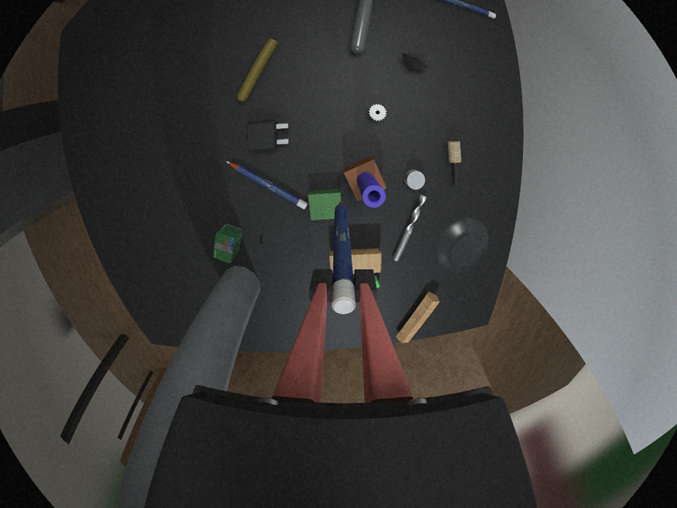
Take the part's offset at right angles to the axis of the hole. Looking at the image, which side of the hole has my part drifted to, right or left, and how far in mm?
Left, 32.5 mm
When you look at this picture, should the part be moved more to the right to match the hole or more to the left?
right
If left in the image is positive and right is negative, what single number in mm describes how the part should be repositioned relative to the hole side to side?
-32.5 mm
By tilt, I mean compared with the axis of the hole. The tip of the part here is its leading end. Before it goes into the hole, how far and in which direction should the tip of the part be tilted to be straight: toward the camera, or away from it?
2° away from the camera
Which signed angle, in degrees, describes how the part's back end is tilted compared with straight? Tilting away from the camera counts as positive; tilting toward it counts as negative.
+2°
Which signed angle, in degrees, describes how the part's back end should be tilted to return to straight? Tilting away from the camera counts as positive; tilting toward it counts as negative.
-2°
